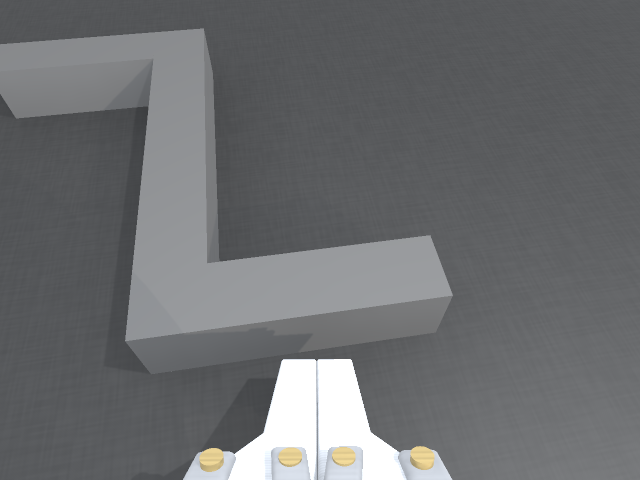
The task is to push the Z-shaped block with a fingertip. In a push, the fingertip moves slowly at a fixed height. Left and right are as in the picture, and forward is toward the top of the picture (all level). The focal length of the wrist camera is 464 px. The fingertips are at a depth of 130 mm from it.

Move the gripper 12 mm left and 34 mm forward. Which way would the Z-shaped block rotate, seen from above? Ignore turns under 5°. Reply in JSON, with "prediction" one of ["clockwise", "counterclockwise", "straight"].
{"prediction": "straight"}
